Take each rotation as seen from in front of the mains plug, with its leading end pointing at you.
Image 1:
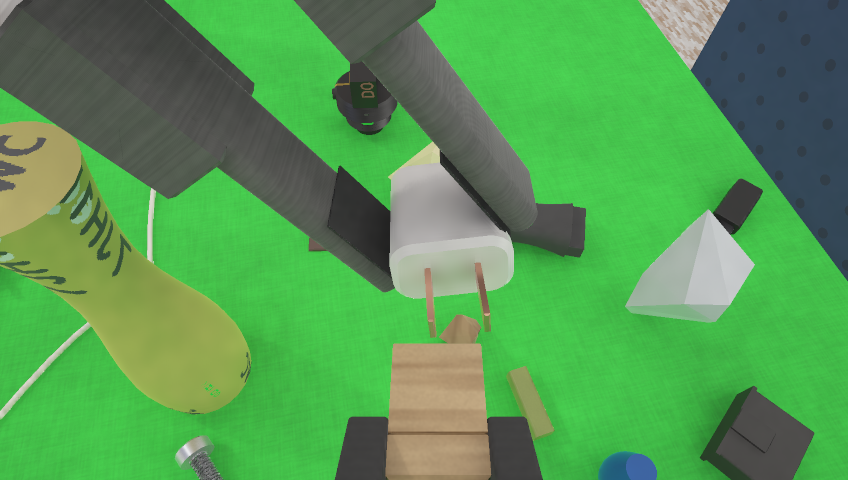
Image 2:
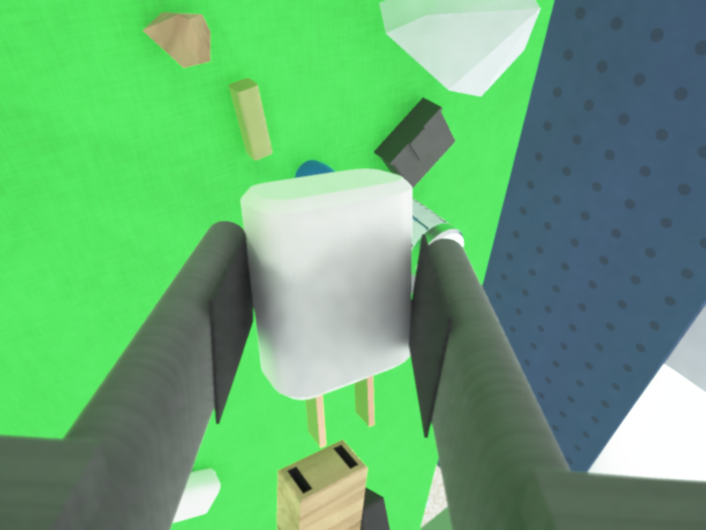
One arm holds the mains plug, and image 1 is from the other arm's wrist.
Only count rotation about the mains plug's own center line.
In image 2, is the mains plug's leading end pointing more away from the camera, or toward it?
Away
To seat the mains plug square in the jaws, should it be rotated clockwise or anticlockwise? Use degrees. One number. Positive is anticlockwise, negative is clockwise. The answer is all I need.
+29.9
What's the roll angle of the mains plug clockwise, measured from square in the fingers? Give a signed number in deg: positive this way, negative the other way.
+29.9
